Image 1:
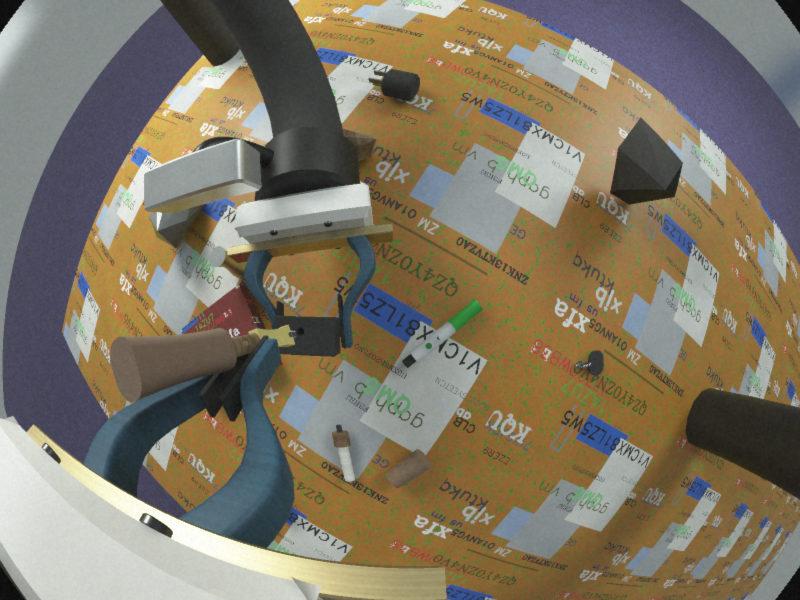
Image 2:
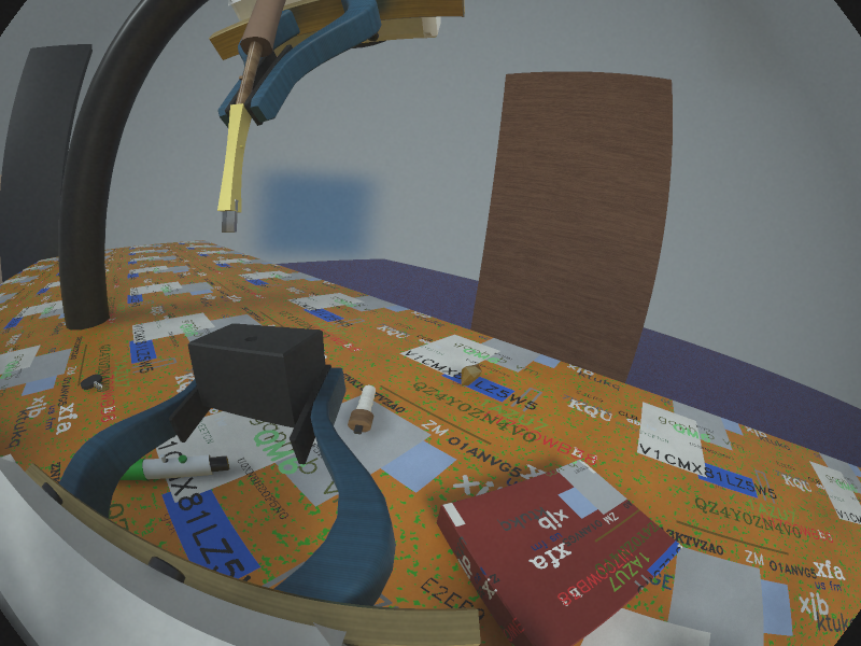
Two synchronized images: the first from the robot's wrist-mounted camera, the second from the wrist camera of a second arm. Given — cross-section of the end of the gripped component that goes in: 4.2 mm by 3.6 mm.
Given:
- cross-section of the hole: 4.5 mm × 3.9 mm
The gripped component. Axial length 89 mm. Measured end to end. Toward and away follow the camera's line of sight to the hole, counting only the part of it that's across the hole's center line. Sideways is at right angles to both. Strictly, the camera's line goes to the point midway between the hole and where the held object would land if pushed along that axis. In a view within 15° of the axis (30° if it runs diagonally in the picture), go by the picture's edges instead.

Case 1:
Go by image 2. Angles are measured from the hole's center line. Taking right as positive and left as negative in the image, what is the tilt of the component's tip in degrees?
-3°

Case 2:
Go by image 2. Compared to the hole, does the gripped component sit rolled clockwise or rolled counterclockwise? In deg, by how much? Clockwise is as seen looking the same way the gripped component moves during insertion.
Unclear from this view: probably between 2° counterclockwise and 33° counterclockwise. I'd look again from closer, or from another side.

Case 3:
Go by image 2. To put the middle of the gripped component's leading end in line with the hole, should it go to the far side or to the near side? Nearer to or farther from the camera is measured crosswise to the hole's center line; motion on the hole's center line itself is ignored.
near side

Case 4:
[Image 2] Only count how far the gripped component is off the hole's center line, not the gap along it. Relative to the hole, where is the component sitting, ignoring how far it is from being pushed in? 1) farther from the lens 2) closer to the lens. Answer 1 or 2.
1

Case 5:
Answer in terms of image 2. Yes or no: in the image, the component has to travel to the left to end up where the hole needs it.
No

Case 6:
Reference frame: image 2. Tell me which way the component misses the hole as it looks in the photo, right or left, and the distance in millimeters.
Left, 3.9 millimeters
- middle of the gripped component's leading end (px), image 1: (292, 334)
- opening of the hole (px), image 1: (300, 331)
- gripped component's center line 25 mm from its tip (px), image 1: (267, 340)
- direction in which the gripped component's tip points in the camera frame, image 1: [0.02, 0.03, 1.00]
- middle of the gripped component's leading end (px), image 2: (229, 232)
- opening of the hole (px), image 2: (251, 338)
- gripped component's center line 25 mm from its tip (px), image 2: (237, 139)
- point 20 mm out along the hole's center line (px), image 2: (244, 262)
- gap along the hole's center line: 28.2 mm
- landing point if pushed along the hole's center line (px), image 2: (237, 337)
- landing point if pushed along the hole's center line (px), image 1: (310, 332)

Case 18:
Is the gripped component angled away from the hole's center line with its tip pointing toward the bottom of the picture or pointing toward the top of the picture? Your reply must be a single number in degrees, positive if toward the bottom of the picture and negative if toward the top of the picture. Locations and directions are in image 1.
-1
